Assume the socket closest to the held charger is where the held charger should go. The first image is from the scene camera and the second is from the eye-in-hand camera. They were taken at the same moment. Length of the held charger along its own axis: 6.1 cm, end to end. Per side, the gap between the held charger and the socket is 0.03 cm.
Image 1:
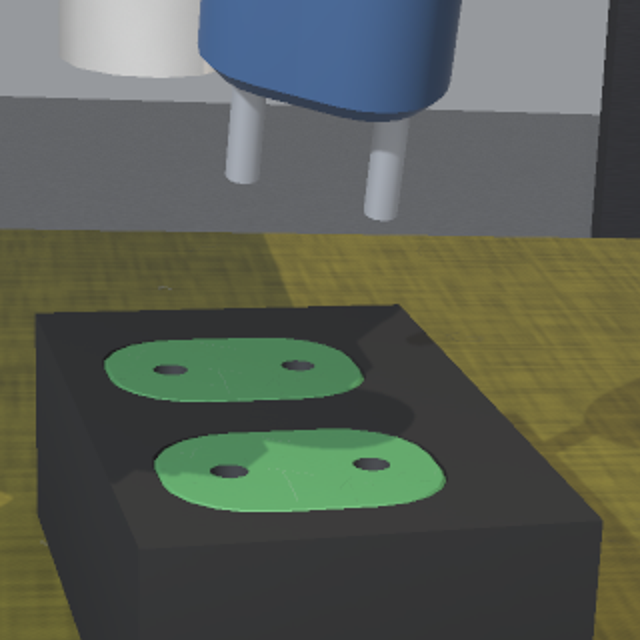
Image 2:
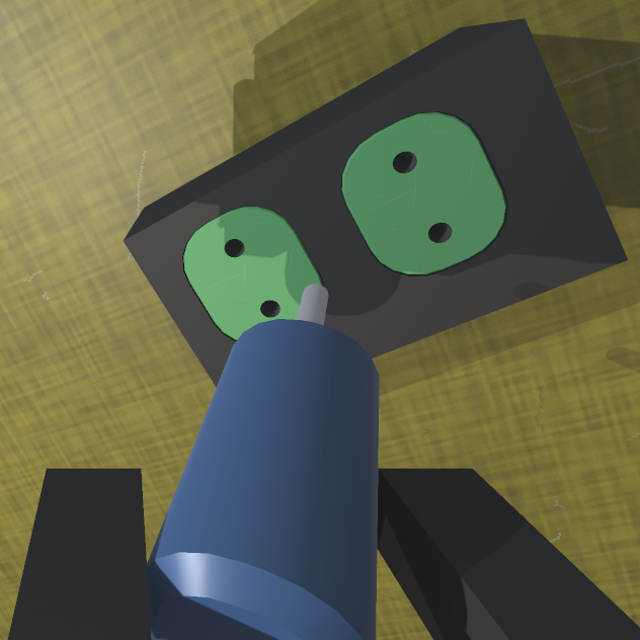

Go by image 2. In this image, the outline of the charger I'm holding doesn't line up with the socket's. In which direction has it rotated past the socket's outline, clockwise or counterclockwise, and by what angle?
Clockwise, 32°.

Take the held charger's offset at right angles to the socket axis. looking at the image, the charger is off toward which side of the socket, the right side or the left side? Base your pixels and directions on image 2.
the right side

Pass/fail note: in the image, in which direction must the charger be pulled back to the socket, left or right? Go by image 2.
Left

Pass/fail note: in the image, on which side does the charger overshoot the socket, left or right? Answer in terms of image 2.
Right

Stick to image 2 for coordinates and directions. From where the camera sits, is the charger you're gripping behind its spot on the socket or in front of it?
In front

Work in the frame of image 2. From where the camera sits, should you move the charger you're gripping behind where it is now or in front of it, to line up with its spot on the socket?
Behind

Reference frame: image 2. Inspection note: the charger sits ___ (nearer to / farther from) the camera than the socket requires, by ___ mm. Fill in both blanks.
Nearer to, 1 mm

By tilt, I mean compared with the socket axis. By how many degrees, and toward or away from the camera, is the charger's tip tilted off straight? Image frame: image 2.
5 degrees, toward the camera.

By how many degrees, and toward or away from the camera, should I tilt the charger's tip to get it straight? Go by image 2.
5 degrees, away from the camera.

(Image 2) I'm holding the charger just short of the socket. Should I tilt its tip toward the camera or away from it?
Away from the camera.

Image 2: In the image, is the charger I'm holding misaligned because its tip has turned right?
Yes
